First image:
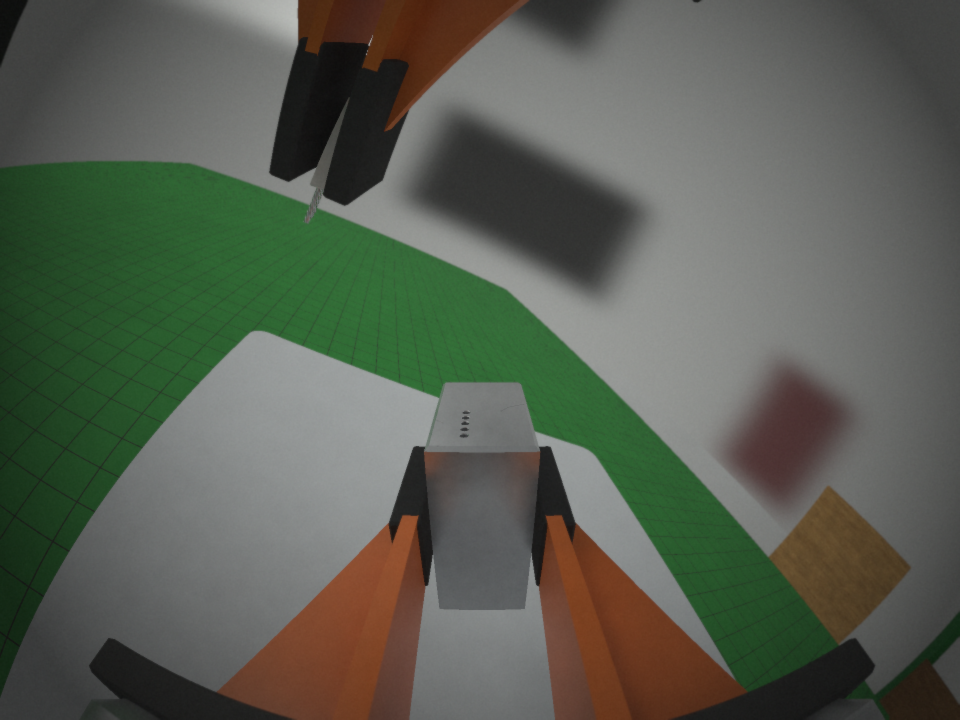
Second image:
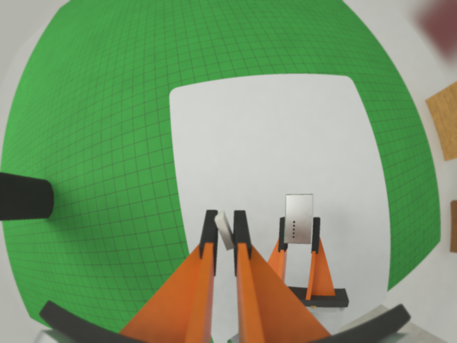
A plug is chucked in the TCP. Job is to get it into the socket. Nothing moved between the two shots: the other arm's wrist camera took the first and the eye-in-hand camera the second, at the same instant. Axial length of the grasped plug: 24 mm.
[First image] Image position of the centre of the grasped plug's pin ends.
(309, 217)
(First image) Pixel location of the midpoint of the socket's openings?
(465, 423)
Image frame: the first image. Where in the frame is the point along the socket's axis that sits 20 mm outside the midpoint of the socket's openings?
(463, 316)
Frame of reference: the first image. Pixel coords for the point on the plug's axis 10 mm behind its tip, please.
(328, 169)
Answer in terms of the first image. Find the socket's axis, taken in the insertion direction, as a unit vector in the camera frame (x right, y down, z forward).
[0.00, 0.96, 0.28]
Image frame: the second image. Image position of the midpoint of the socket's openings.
(293, 229)
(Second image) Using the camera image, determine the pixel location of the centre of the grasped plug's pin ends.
(225, 221)
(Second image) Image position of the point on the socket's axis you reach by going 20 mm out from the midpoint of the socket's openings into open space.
(289, 233)
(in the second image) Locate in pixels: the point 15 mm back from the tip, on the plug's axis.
(225, 228)
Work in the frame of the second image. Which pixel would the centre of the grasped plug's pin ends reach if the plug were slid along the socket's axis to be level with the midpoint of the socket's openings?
(251, 218)
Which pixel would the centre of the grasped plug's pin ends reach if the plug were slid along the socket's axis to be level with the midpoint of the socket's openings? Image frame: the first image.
(325, 406)
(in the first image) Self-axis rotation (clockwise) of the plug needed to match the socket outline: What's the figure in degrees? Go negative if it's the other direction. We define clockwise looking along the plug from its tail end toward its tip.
21
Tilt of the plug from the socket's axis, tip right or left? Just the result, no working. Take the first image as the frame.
Left
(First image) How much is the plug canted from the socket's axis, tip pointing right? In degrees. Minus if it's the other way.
-24
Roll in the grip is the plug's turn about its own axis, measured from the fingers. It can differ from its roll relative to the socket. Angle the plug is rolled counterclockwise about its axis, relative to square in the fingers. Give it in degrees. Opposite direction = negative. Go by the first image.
21
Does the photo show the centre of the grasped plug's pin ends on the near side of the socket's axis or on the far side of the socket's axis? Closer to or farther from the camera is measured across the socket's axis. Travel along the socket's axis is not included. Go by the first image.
Far side
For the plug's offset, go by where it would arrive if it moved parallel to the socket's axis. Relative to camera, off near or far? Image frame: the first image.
Far
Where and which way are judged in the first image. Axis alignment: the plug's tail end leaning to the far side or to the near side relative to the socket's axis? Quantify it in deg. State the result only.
17 degrees to the near side
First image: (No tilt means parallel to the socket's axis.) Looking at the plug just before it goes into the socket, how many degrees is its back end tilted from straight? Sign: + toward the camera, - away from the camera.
+17°
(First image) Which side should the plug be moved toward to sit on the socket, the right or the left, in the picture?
right
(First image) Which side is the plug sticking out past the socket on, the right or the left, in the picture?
left
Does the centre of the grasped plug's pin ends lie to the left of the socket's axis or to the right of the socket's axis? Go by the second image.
Left
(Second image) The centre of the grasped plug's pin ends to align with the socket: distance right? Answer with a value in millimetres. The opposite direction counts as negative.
30.1
